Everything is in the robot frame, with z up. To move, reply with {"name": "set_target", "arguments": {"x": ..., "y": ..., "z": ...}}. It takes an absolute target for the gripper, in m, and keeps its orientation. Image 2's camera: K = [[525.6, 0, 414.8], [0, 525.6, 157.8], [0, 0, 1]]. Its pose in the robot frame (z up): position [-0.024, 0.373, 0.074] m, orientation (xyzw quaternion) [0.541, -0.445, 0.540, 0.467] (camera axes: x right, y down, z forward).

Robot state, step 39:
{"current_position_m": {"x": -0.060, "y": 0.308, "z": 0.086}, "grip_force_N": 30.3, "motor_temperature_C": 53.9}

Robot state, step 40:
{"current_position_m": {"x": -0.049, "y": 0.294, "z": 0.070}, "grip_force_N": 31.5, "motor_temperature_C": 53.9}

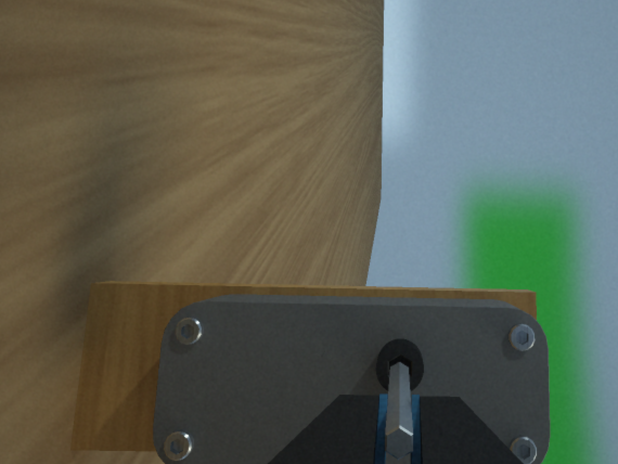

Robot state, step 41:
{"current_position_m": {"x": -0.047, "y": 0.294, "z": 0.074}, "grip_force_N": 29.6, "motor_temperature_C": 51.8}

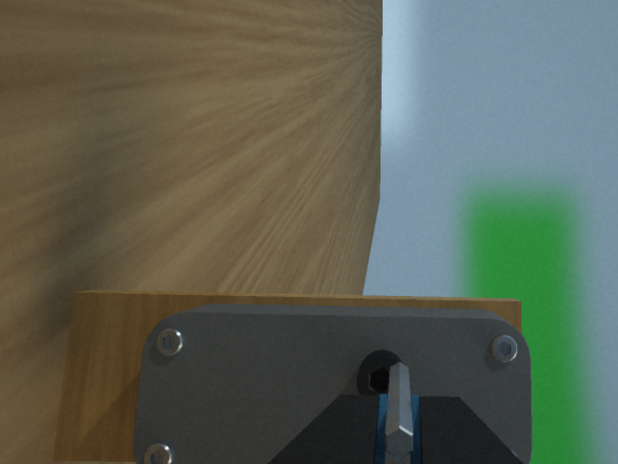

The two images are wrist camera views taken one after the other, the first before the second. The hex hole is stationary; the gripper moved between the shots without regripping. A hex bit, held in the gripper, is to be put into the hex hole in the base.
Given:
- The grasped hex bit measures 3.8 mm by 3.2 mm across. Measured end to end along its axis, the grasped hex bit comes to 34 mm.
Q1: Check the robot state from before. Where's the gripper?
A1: {"x": -0.047, "y": 0.294, "z": 0.074}
